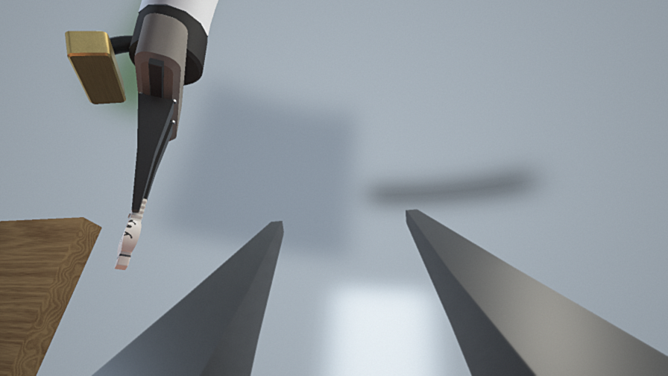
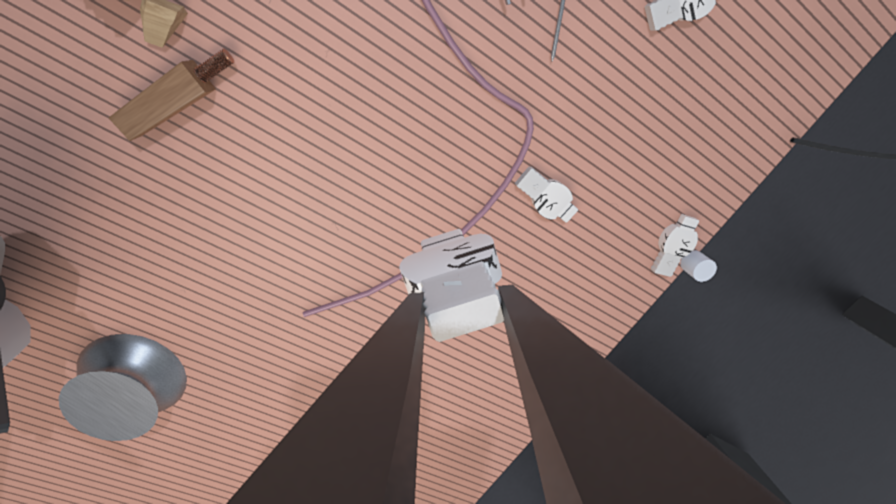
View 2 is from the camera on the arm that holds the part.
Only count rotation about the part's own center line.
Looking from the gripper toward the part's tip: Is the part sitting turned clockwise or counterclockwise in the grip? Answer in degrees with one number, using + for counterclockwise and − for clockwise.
11
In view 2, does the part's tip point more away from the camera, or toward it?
away
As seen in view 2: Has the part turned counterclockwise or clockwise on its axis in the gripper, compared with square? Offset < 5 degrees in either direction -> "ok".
counterclockwise
